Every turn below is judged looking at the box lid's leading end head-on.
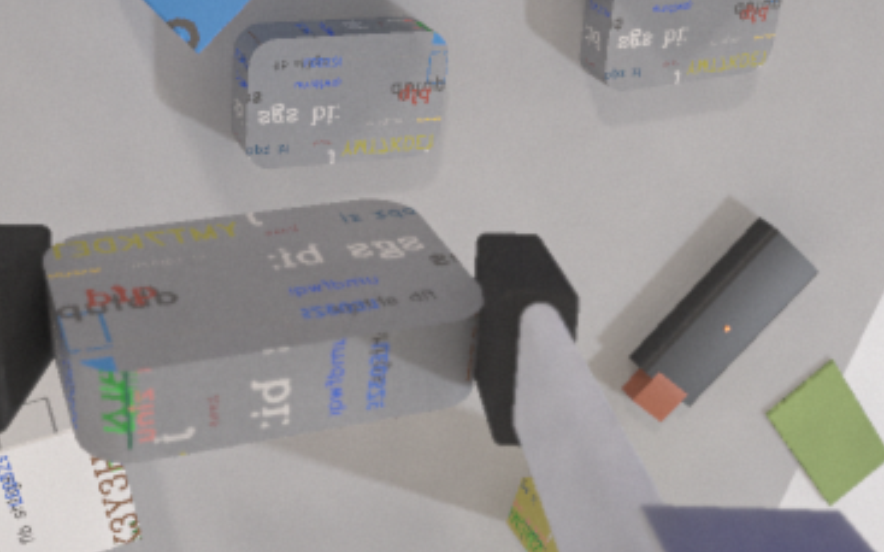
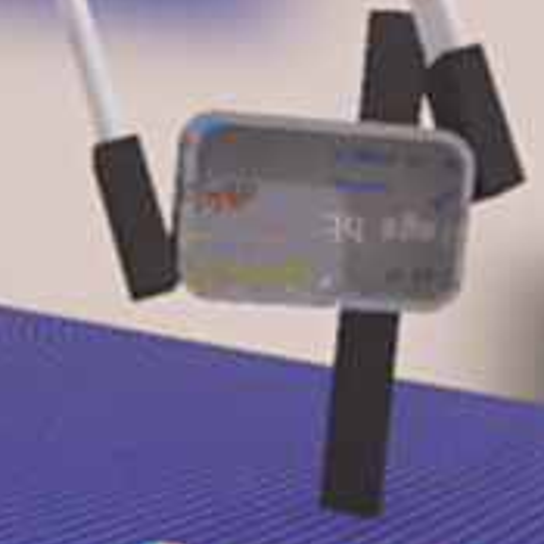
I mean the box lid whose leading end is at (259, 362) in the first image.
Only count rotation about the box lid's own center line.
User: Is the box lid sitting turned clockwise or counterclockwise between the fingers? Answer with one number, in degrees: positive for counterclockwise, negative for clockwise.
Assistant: -20

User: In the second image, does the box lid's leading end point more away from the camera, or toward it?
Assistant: toward
